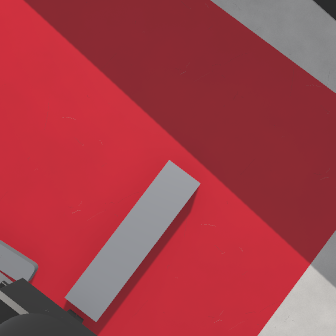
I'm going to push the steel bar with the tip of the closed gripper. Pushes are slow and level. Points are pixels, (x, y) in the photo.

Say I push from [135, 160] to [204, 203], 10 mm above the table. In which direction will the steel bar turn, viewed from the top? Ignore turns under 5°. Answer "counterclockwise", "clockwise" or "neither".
clockwise

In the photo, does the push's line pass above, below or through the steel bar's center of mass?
Above it

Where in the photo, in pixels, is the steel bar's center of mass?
[134, 239]
